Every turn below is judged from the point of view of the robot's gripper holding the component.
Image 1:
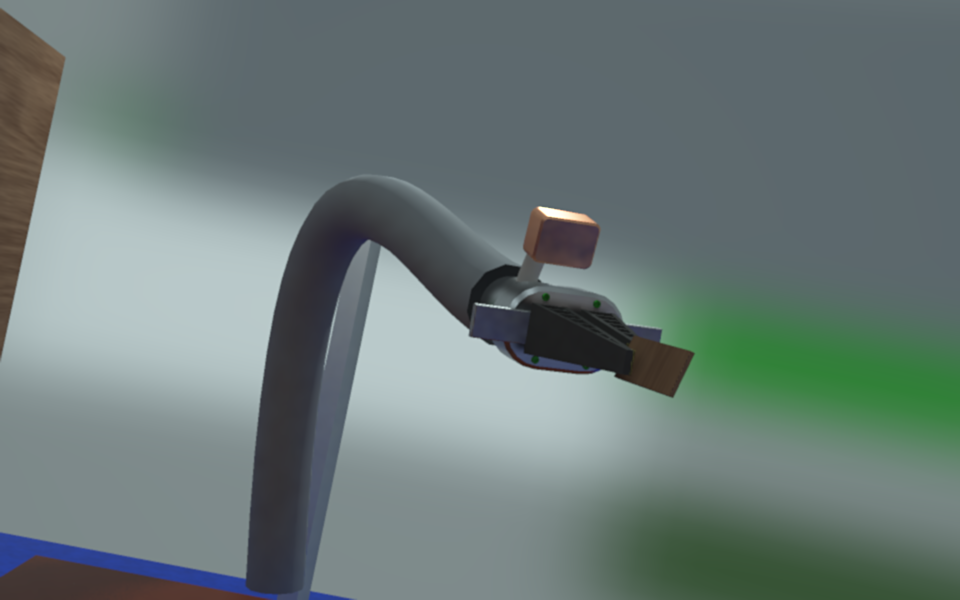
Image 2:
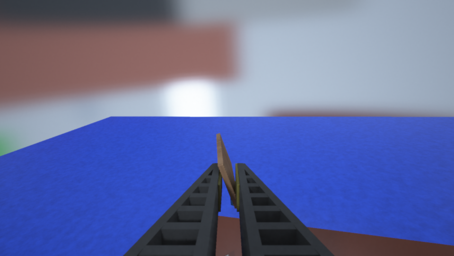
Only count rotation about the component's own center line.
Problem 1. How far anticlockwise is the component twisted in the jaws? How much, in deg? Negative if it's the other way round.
20

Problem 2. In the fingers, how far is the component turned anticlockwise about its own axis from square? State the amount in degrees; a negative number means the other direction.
20
